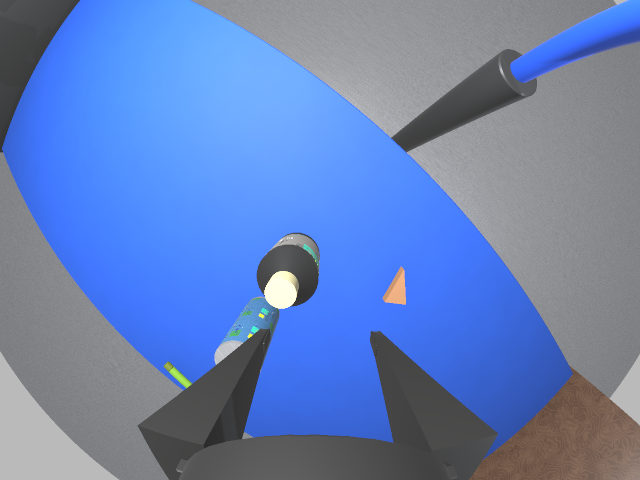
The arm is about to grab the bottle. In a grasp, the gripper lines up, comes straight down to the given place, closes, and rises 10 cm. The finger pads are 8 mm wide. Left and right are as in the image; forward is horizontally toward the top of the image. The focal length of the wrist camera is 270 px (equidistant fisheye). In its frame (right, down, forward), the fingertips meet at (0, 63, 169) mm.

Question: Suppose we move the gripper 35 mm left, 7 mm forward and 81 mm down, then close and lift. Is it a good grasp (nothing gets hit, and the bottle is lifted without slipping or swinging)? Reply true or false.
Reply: true

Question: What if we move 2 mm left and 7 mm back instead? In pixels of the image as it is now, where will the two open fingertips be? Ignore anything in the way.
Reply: (268, 342) and (367, 345)

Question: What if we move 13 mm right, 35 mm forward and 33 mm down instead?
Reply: (292, 269) and (382, 271)

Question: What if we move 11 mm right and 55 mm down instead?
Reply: (295, 302) and (373, 303)
